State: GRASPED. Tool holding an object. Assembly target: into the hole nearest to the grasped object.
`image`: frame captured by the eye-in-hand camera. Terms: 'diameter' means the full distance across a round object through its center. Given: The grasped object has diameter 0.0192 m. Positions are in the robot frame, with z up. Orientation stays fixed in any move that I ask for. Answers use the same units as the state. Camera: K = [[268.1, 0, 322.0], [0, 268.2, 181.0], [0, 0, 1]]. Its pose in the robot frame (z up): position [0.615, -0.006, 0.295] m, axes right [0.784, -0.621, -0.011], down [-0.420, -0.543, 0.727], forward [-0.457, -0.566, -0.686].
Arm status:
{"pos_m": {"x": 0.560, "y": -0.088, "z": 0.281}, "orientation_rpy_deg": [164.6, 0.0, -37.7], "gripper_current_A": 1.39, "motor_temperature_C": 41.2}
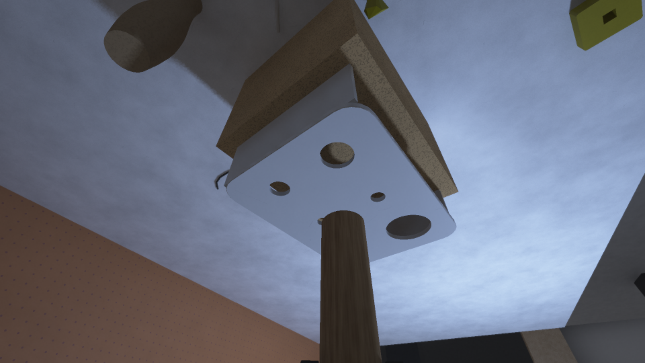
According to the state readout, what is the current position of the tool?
{"x": 0.560, "y": -0.088, "z": 0.281}
